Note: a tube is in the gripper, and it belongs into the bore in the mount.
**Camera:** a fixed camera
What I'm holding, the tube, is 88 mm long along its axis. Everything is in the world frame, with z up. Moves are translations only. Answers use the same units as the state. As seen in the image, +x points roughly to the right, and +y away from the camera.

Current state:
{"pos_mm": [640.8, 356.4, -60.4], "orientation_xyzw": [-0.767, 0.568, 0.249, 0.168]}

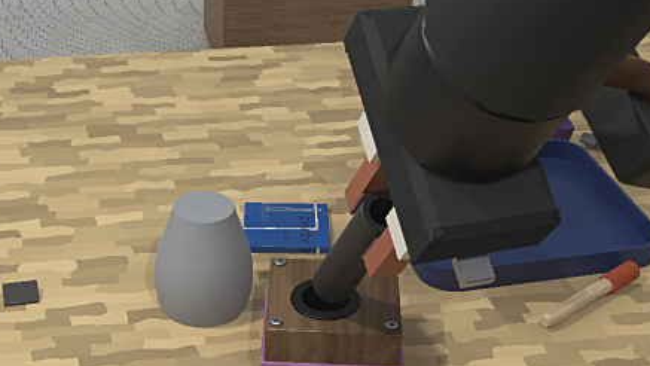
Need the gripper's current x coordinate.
640.8
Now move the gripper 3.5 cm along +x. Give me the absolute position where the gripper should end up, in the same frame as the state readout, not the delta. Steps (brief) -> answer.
Now at [640.8, 356.4, -60.4]
Move by [35.0, 0.0, 0.0]
x: 640.8 + 35.0 = 675.8
y: 356.4 + 0.0 = 356.4
z: -60.4 + 0.0 = -60.4
=> [675.8, 356.4, -60.4]
